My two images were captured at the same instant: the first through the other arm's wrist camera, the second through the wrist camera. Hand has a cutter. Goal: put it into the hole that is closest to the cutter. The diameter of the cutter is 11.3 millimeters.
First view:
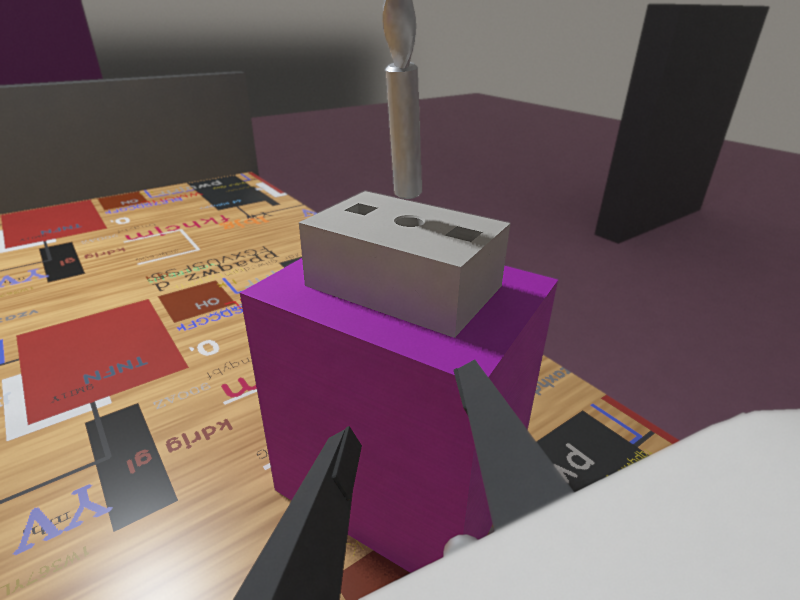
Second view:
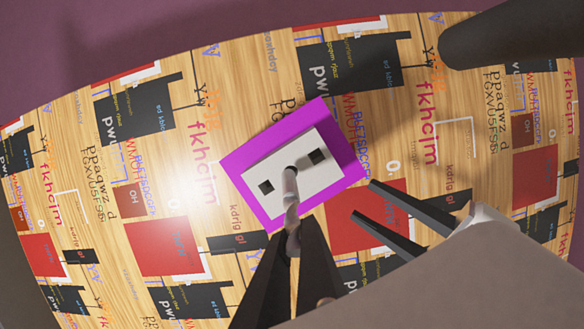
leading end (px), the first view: [408, 194]
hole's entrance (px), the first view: [409, 220]
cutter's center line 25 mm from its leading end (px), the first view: [405, 132]
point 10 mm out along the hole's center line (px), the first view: [410, 197]
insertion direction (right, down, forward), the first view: [-0.01, 0.86, 0.51]
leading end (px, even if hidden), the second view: [288, 175]
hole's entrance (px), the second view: [291, 172]
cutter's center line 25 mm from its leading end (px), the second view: [289, 186]
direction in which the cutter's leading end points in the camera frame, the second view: [-0.05, -0.30, 0.95]
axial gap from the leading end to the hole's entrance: 11 mm
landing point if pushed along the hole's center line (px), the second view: [288, 172]
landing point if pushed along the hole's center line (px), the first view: [407, 219]

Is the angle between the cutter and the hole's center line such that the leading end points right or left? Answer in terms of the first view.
right

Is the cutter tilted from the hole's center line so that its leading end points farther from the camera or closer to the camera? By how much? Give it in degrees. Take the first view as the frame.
7 deg farther

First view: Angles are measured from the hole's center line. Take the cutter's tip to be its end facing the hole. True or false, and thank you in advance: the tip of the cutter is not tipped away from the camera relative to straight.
False

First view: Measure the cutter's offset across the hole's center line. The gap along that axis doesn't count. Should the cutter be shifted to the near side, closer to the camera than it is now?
Yes

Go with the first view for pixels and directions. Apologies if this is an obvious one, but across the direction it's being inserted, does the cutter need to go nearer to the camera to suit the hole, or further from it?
nearer

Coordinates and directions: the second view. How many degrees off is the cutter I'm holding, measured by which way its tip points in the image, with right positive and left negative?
-4°

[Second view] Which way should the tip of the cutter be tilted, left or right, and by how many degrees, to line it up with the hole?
Right, 4 degrees

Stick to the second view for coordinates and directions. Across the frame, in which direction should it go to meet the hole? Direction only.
right

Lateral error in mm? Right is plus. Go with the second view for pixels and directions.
-2 mm
